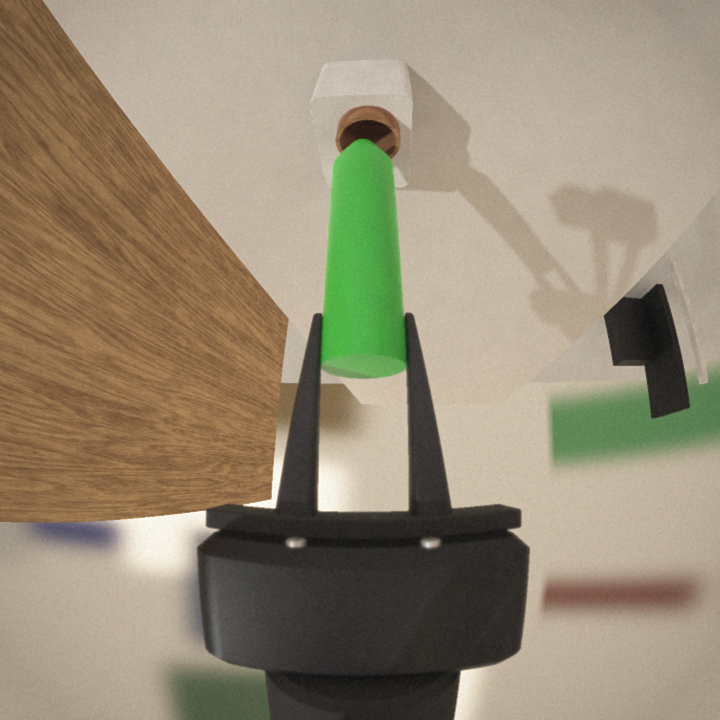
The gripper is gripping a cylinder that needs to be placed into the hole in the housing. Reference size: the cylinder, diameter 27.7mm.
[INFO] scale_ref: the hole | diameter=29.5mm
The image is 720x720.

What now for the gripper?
Swing the cylinder's back end 3 degrees to the left, pivoting on its leading end. Move the cylinder 2.3 mm to the right and 3.2 mm further from the camera. Then slide it straight in.
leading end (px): (362, 148)
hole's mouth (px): (368, 142)
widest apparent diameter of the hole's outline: 57 px
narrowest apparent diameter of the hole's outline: 43 px
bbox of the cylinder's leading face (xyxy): [350, 139, 375, 158]
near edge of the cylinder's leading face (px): (363, 139)
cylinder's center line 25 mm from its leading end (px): (363, 180)
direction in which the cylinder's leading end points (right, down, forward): [0.00, -0.95, 0.30]
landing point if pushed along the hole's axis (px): (363, 137)
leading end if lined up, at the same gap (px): (367, 154)
